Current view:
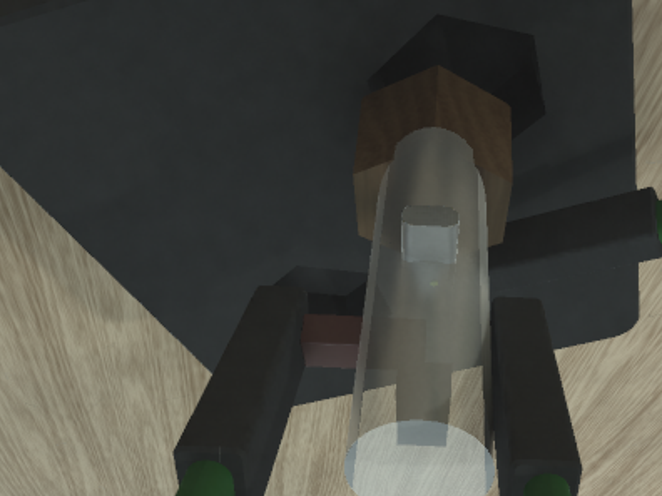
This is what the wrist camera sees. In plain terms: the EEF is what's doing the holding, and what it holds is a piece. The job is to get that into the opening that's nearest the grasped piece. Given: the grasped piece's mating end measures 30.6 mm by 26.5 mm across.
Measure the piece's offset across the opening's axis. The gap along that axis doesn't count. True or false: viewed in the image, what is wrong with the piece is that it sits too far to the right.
False
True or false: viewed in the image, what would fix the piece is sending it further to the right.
True
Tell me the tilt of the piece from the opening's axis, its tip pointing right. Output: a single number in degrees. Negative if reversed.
+7.7
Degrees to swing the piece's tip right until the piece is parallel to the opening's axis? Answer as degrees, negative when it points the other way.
-7.7
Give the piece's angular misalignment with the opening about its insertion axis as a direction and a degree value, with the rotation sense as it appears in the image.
clockwise 15.8 deg
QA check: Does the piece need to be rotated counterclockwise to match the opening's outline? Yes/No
Yes
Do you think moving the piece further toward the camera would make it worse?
No
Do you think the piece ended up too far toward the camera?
No
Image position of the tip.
(435,130)
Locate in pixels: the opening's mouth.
(459,98)
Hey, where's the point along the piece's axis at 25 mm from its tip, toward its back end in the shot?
(430,234)
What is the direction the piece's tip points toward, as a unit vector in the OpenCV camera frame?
[0.02, -0.88, 0.48]
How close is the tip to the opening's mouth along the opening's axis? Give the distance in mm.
5.2 mm
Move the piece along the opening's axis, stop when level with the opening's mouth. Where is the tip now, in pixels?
(432,112)
